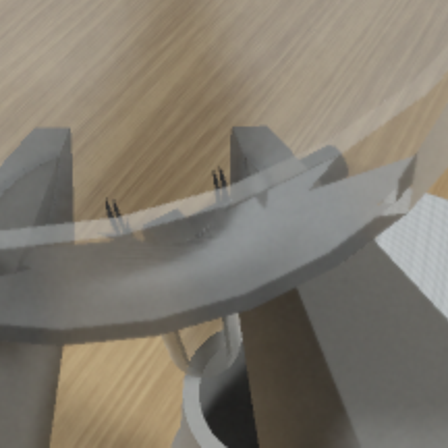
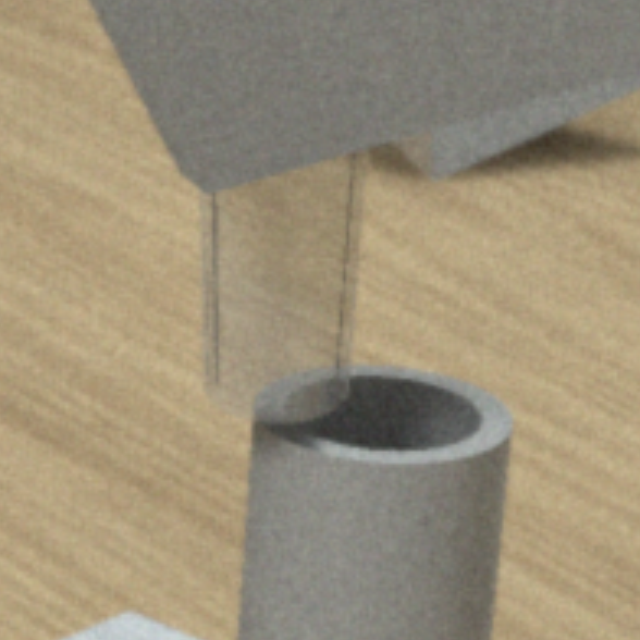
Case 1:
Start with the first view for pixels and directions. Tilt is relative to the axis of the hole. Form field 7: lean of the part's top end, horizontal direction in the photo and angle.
Left, 8°
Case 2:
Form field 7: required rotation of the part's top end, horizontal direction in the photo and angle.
Right, 8°
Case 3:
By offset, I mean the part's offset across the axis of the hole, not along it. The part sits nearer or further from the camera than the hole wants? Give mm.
Further, 4.6 mm.
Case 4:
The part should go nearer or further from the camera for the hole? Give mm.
Nearer, 4.6 mm.
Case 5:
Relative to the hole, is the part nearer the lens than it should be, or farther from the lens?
Farther
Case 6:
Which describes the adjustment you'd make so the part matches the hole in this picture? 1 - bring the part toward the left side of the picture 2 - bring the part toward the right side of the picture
2
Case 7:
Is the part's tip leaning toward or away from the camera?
It's leaning away from the camera.
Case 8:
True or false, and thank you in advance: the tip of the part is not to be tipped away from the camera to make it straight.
True
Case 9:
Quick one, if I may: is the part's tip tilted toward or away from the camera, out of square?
Away
